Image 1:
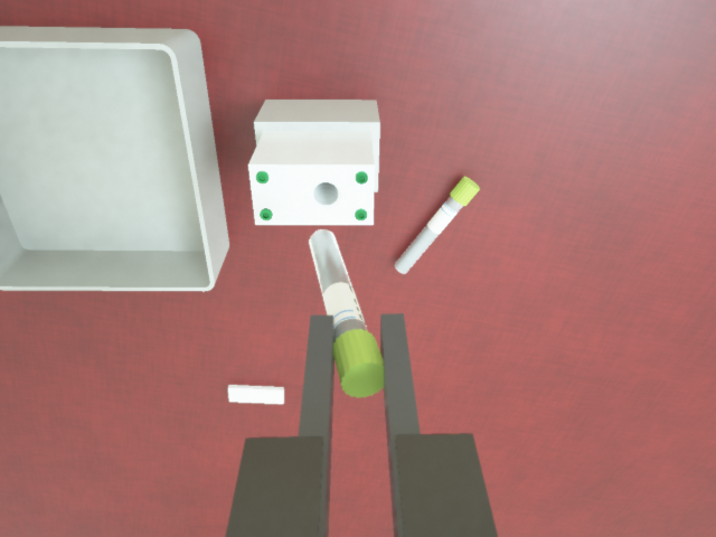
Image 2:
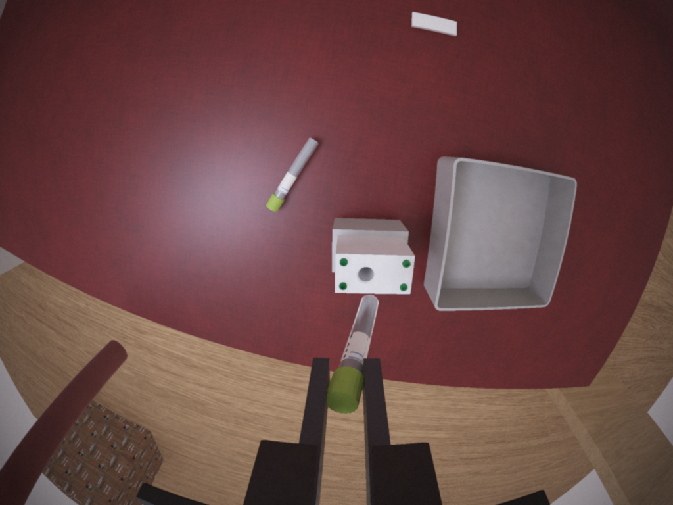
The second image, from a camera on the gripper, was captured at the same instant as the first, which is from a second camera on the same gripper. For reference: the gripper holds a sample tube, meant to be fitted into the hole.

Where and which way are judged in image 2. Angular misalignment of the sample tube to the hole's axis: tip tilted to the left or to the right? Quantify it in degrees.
Right, 11.0°
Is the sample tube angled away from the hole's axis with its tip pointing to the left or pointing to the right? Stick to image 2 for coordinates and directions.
Right
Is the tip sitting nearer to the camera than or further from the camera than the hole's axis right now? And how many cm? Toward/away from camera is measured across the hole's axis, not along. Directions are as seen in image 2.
Nearer, 0.08 cm
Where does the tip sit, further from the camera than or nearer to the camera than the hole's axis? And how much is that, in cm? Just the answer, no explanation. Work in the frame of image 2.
Nearer, 0.08 cm
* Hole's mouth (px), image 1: [325, 195]
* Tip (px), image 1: [321, 239]
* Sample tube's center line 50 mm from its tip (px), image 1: [346, 320]
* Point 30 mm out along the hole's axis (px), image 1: [322, 227]
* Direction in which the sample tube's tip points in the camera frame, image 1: [-0.21, -0.53, 0.82]
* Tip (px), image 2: [369, 301]
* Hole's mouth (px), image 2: [366, 275]
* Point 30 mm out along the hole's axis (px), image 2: [369, 295]
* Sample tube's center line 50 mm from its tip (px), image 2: [354, 358]
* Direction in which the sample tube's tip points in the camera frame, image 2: [0.23, -0.33, 0.91]
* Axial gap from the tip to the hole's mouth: 3.82 cm
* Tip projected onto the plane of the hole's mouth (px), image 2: [366, 273]
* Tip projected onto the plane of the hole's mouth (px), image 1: [325, 196]
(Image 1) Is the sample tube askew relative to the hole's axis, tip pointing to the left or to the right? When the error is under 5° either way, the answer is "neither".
Left
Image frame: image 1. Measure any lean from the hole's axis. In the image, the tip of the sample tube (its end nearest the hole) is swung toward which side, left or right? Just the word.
left
